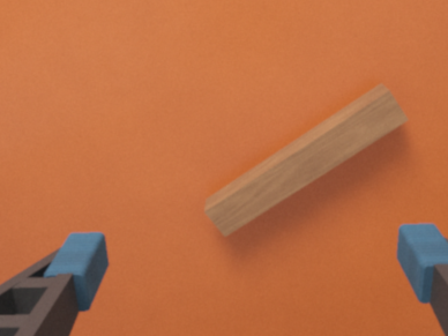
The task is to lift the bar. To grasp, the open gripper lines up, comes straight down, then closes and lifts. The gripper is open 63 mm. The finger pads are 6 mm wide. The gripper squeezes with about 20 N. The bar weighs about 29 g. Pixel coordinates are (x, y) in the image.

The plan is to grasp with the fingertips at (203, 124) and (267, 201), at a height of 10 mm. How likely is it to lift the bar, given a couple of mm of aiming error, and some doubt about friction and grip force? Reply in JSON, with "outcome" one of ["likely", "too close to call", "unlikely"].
{"outcome": "too close to call"}
